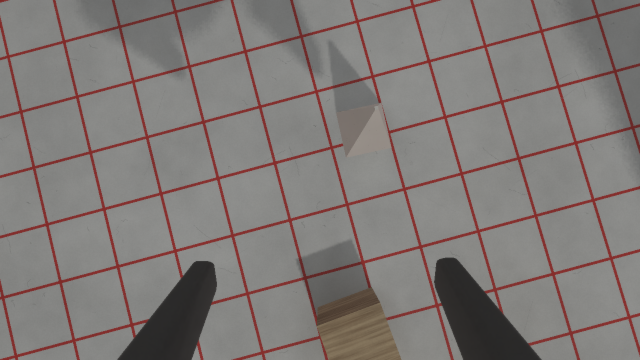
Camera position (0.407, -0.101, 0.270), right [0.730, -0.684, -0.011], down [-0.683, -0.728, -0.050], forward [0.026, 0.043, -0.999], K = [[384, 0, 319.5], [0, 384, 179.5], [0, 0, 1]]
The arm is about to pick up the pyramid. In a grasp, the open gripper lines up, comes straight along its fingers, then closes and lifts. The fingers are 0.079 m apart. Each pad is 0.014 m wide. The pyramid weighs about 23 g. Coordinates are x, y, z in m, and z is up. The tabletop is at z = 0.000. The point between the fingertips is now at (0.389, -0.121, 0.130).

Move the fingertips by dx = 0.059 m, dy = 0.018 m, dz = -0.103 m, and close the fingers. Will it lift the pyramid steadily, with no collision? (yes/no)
no
